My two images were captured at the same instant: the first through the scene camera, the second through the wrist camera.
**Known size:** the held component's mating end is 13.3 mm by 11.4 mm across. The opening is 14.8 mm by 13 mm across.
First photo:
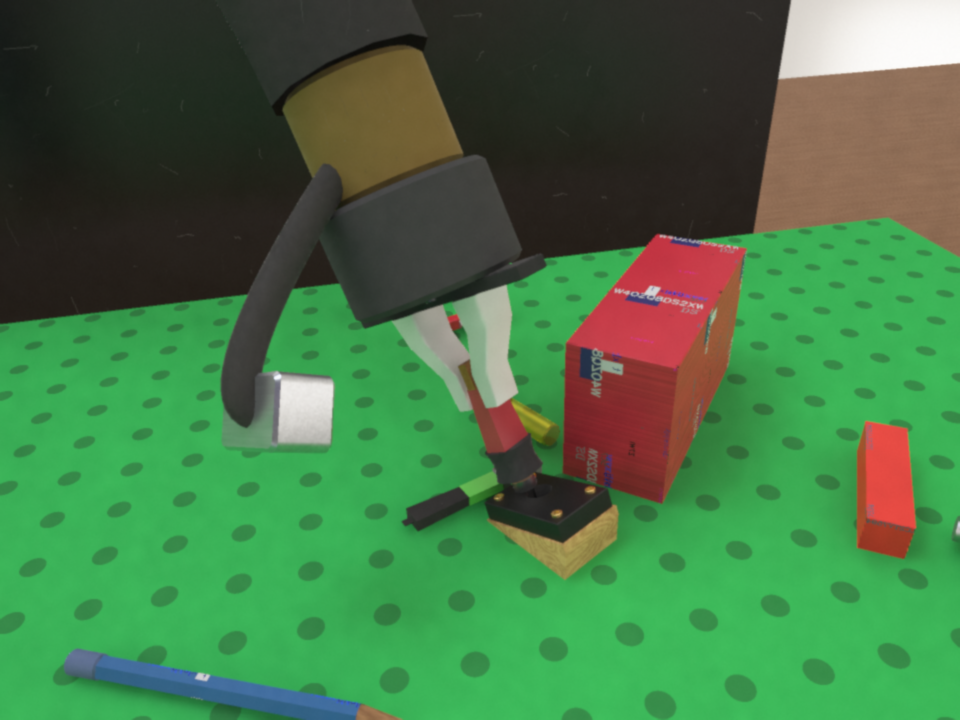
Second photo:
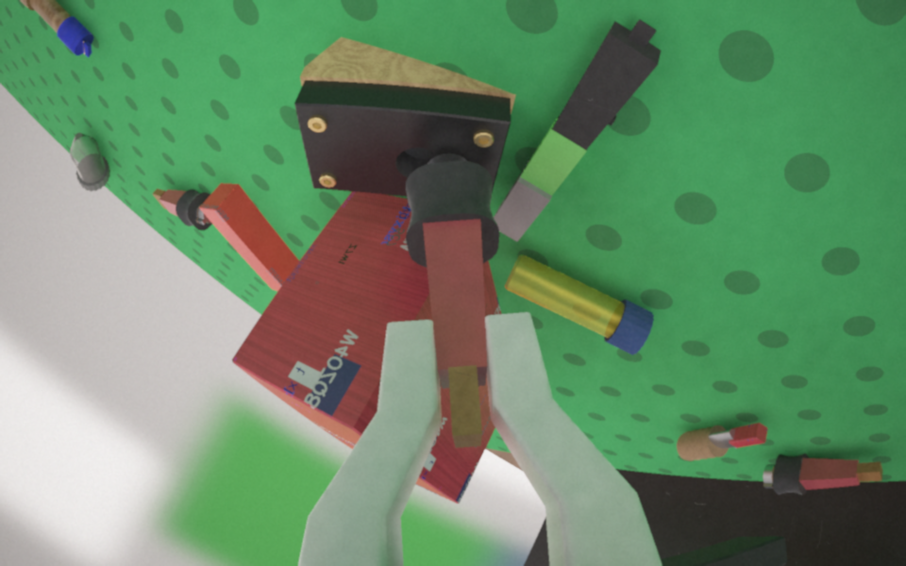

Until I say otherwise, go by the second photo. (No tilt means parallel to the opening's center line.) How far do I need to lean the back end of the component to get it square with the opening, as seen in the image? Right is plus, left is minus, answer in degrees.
-7.2°
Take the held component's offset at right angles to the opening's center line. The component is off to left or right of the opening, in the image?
Right
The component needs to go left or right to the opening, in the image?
Left
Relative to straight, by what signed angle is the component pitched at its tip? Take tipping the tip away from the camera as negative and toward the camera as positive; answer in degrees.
-2.1°
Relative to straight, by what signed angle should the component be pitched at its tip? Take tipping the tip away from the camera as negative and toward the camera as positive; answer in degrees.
+2.1°
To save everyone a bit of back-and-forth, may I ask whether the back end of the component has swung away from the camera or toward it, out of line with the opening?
Toward
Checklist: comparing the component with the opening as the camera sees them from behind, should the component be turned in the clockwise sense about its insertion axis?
Yes
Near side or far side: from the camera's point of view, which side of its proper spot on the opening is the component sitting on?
Near side
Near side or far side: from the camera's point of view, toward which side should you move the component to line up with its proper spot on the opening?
Far side
